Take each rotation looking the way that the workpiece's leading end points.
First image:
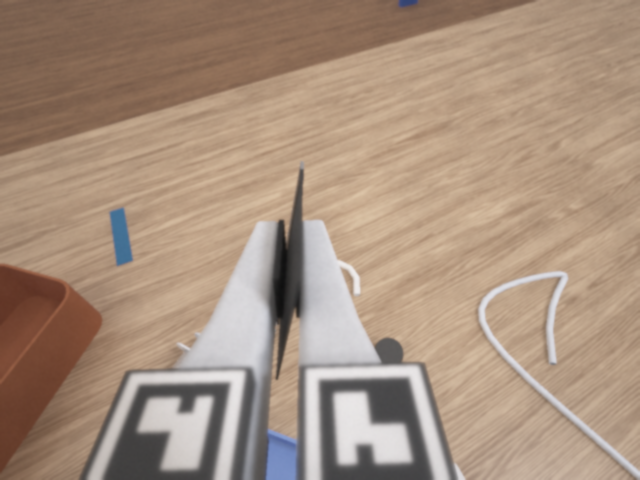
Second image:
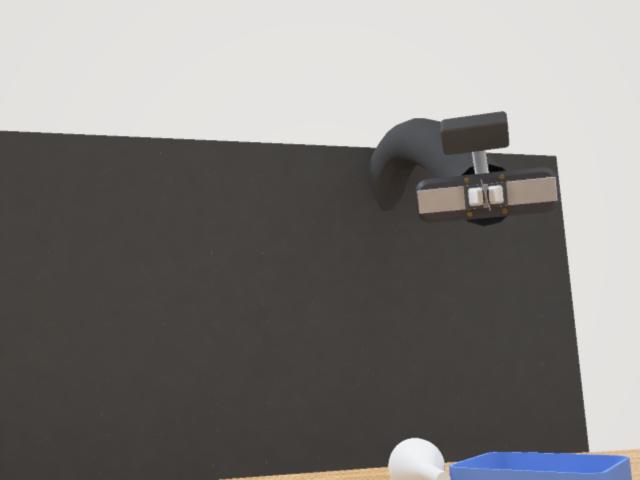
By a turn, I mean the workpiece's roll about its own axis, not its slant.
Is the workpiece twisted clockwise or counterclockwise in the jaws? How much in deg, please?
Clockwise, 12°
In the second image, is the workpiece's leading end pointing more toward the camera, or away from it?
Toward
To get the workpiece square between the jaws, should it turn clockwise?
No
